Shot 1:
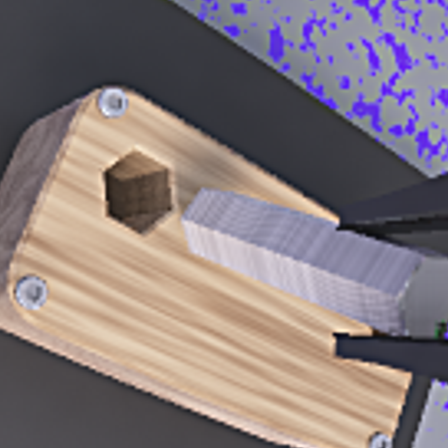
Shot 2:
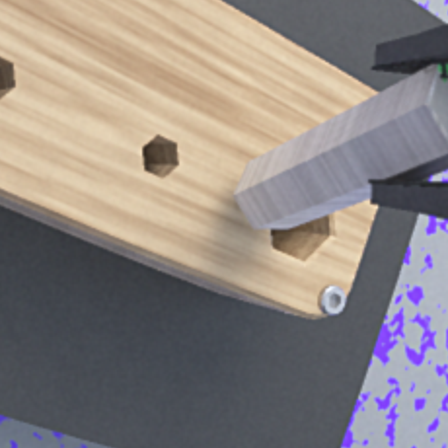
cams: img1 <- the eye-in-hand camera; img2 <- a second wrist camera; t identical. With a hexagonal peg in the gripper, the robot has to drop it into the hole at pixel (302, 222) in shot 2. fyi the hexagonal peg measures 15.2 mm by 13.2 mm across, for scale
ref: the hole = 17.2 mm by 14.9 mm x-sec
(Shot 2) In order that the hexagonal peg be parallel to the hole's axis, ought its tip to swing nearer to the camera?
Yes
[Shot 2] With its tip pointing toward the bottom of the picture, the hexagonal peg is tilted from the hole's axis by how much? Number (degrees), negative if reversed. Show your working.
Tip at [267, 196]
50 mm back along its center line: [422, 126]
If it were straight, that would be at [445, 212]
The difference has a component of 82.1 px toward the top of the picture
At about 6.66 px/mm, that's 82.1 / 6.66 = 12.3 mm
Its back end leans asin(12.3 / 50) = 14° that way, so its tip points toward the bottom of the picture
Answer: 14
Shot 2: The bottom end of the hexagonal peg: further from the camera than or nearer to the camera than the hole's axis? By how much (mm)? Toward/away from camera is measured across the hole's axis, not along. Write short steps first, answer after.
Shot 2: tip at [267, 196], hole at [302, 222]
Shot 1: tip at [210, 221], hole at [140, 190]
Let g be the gap along the axis, d the offset away from shot 2's camera, and s the offset downward in shot 2
s ≈ -4.4 mm
In shot 2 it looks -7.5 mm out along the axis: 0.57 g + 0.82 d + 0.02 s = -7.5
In shot 1 it looks 12.4 mm out along the axis: 0.45 g - 0.82 d + 0.36 s = 12.4
Solving: g = 6.4 mm, d = -13.5 mm
Answer: Nearer, 13.5 mm
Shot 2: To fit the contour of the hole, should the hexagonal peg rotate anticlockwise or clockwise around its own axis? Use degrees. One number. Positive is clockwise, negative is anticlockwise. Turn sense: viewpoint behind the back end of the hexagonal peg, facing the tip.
21
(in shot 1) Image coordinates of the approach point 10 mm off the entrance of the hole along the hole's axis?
[163, 184]
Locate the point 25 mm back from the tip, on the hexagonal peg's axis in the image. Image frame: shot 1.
[286, 247]
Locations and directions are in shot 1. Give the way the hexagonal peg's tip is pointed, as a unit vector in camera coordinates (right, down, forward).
[-0.60, -0.23, 0.77]
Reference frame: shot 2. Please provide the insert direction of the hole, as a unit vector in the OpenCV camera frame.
[-0.57, 0.03, 0.82]
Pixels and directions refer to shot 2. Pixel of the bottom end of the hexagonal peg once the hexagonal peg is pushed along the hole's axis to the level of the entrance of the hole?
[249, 194]
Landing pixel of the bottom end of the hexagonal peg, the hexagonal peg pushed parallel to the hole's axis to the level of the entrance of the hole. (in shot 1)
[195, 223]
